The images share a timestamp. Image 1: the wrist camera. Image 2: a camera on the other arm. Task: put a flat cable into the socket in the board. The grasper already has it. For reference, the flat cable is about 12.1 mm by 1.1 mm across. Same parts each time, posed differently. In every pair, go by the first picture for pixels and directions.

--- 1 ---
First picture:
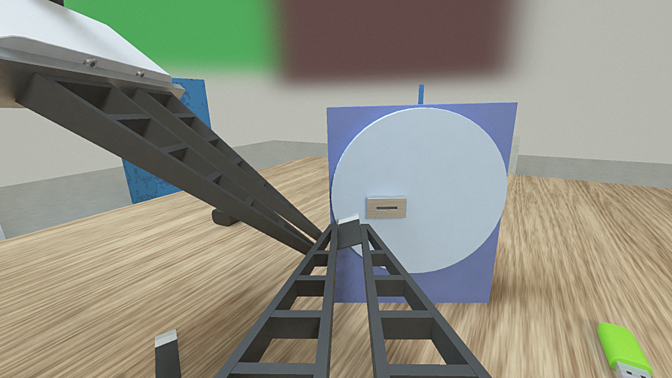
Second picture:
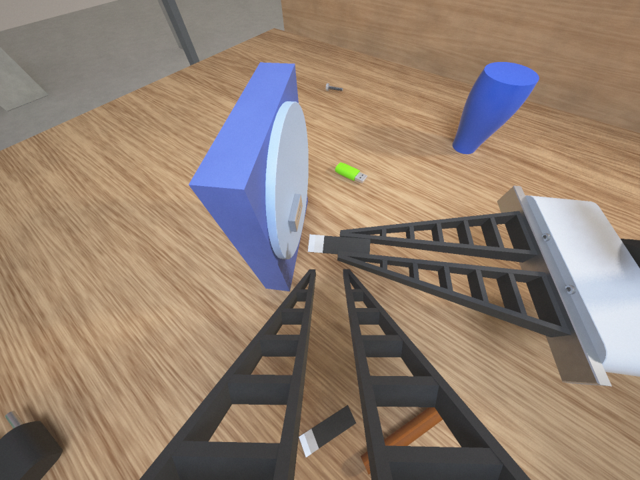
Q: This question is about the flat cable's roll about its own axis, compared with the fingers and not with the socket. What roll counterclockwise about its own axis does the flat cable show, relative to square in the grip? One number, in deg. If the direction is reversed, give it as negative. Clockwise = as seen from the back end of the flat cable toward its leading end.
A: 16
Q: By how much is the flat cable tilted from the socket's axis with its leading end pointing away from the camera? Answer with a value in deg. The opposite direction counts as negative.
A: 3
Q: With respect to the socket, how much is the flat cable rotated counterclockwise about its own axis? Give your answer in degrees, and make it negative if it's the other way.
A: 16

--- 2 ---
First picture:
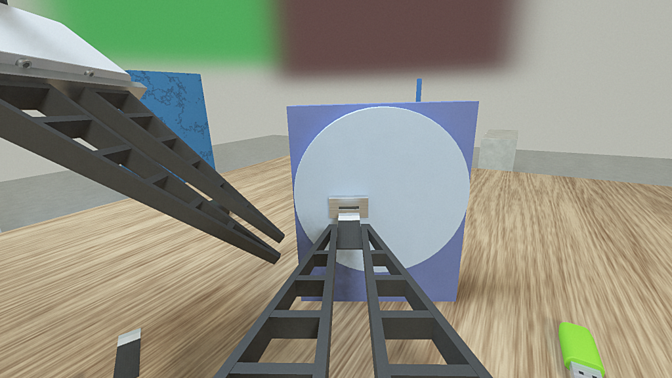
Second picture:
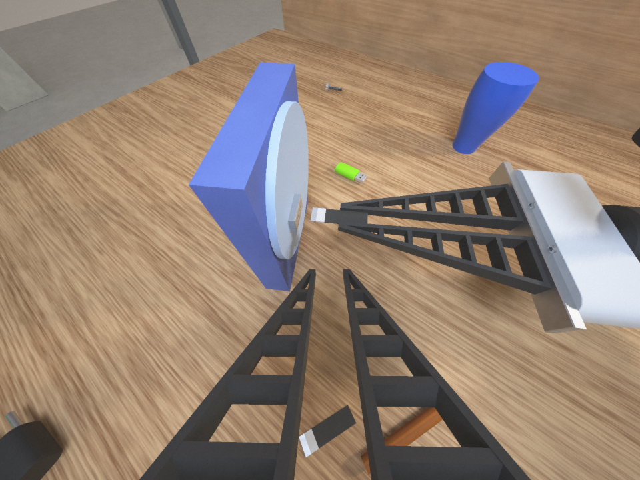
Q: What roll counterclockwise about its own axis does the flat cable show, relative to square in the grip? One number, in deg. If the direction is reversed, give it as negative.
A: 0
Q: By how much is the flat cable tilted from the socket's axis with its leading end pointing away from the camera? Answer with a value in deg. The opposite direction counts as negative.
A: 0
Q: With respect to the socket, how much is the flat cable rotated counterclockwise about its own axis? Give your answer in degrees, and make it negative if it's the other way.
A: 0
